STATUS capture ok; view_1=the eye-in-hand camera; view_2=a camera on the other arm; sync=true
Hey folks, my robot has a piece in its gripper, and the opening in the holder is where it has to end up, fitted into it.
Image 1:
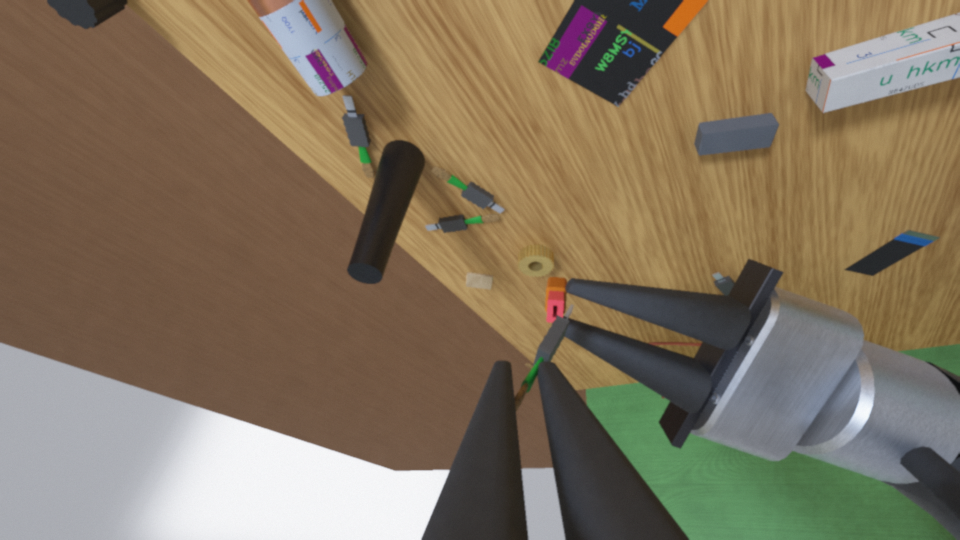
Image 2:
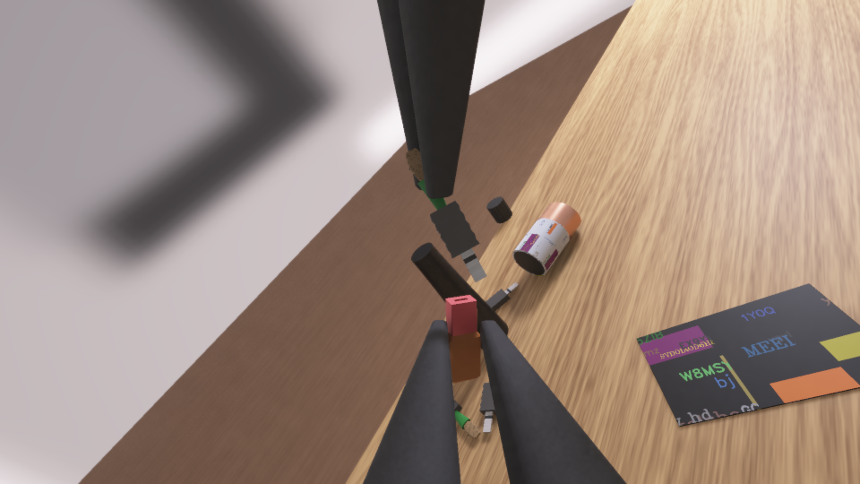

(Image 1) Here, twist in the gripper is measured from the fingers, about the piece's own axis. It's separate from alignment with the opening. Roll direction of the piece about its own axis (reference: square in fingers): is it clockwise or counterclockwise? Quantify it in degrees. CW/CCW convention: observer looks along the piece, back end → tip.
clockwise, 5°
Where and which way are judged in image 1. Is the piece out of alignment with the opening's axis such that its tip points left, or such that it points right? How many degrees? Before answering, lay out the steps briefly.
Tip at (571, 308)
50 mm back along its center line: (523, 391)
If it were straight, that would be at (573, 360)
The difference has a component of 50.4 px left
At about 2.87 px/mm, that's 50.4 / 2.87 = 17.6 mm
Its back end leans asin(17.6 / 50) = 21° that way, so its tip points right
=> right, 21°
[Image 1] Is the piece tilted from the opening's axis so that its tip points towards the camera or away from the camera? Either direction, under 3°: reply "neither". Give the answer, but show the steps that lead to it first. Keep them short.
Tip at (571, 308)
50 mm back along its center line: (523, 391)
If it were straight, that would be at (573, 360)
The difference has a component of 44.1 px away from the camera
At about 2.53 px/mm, that's 44.1 / 2.53 = 17.4 mm
Its back end leans asin(17.4 / 50) = 20° that way, so its tip points towards the camera
=> towards
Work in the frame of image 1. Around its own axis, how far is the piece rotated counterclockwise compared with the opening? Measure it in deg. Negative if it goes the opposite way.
-14
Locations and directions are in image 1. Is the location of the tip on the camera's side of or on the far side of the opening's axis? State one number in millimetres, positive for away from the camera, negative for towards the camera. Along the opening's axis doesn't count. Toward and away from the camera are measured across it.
-5.9
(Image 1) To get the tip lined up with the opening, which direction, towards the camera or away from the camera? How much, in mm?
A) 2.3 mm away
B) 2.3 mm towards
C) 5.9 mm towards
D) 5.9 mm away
D
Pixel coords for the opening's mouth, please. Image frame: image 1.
(555, 311)
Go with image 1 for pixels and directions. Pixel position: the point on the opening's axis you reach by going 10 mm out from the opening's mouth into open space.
(554, 319)
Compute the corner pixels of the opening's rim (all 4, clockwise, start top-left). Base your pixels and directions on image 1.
(553, 305), (557, 305), (556, 317), (552, 317)
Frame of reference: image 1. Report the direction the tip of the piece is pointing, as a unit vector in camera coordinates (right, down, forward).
[0.51, -0.55, 0.66]
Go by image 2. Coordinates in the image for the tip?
(481, 279)
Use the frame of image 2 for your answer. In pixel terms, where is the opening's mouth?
(460, 299)
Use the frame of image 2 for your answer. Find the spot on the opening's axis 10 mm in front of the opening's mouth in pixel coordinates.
(460, 277)
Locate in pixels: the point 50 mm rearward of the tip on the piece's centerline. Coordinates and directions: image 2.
(423, 174)
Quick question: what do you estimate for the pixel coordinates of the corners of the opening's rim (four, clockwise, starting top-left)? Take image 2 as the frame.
(453, 299), (466, 297), (468, 299), (455, 301)
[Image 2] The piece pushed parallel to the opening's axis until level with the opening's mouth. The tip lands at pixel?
(481, 303)
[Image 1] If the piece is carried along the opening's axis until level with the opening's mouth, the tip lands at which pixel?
(571, 300)
